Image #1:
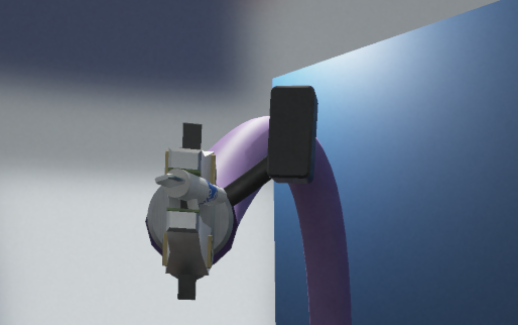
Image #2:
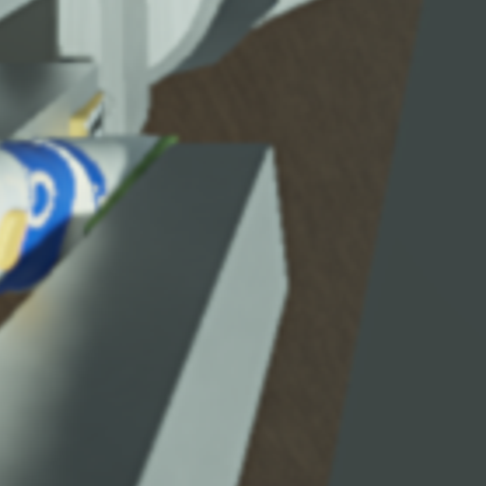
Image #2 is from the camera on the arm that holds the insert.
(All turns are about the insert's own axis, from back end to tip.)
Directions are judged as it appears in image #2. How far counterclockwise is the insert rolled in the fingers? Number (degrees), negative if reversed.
-15.8

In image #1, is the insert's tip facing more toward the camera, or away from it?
toward

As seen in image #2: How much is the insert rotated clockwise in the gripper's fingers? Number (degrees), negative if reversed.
15.8

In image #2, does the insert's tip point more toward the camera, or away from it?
away
